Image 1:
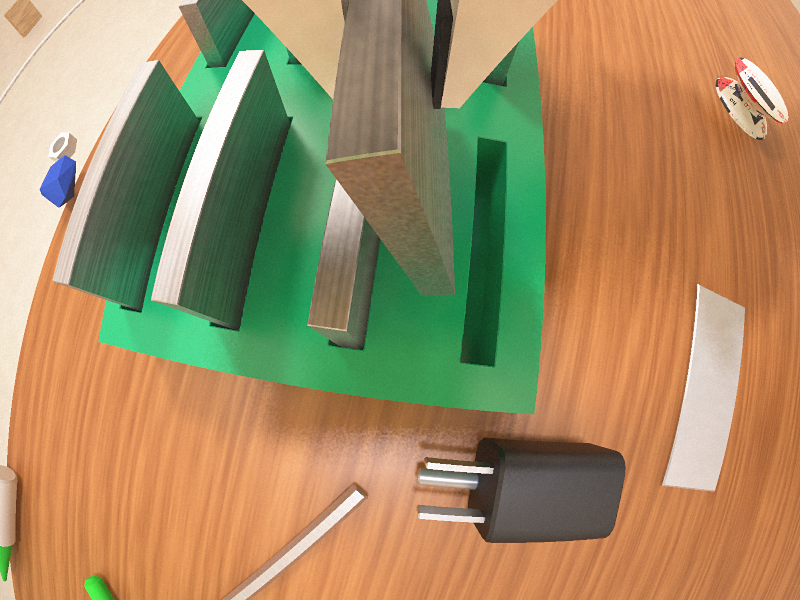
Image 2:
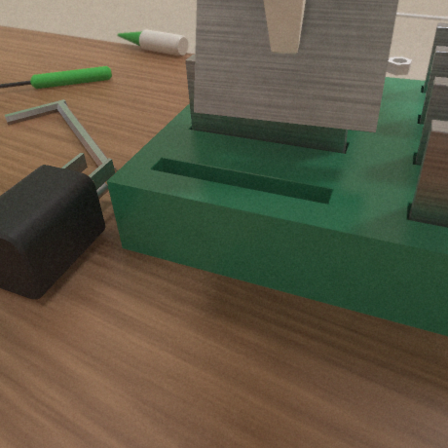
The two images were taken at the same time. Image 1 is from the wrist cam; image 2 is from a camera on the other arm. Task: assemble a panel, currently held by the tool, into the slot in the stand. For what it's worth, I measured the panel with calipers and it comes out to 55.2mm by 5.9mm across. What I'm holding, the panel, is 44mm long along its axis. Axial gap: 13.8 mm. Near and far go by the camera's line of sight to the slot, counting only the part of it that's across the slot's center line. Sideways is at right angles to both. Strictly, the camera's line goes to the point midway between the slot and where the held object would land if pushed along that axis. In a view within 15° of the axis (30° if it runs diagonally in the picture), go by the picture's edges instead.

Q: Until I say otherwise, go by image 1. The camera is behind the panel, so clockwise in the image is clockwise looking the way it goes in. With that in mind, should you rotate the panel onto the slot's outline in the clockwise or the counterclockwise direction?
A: Rotate it in the clockwise direction.
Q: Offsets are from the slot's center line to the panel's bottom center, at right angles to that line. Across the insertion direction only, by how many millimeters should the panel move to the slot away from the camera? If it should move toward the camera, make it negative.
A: -4.8 mm
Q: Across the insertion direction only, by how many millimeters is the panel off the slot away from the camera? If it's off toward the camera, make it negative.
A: +4.8 mm
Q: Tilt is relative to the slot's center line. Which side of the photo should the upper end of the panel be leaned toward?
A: The right.
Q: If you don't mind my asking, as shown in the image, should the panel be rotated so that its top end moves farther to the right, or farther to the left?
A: Its top end should move 14.1° farther to the right.
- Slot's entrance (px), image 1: (488, 239)
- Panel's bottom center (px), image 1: (434, 163)
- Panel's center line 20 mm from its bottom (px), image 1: (415, 97)
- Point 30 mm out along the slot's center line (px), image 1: (532, 176)
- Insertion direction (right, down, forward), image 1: [-0.03, 0.20, 0.98]
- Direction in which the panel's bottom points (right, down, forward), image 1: [0.22, 0.22, 0.95]
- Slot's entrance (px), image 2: (237, 178)
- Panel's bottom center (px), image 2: (281, 120)
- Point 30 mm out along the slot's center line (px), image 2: (233, 86)
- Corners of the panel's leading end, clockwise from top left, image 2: (193, 113), (199, 109), (374, 128), (375, 133)
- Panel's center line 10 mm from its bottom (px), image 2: (285, 87)
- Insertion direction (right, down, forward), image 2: [0.05, 0.83, 0.56]
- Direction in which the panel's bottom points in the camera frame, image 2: [-0.05, 0.94, 0.35]
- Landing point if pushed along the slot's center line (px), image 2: (280, 158)
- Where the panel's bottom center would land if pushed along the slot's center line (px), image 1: (427, 193)
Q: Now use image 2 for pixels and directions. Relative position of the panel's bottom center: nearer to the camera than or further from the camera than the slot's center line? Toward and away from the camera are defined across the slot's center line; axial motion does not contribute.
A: Further
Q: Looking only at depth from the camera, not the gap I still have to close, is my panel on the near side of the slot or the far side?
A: It's on the far side.
